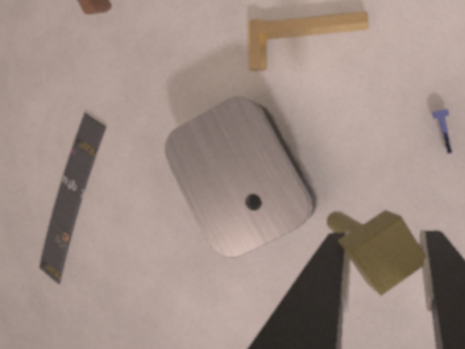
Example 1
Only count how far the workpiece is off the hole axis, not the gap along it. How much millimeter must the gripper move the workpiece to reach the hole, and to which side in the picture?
35.0 mm to the left
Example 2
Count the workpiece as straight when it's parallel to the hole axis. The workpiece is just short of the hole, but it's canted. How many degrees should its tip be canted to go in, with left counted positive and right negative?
-20.3°
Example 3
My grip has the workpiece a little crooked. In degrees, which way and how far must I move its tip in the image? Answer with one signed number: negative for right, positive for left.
-20.3°
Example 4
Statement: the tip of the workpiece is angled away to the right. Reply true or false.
false
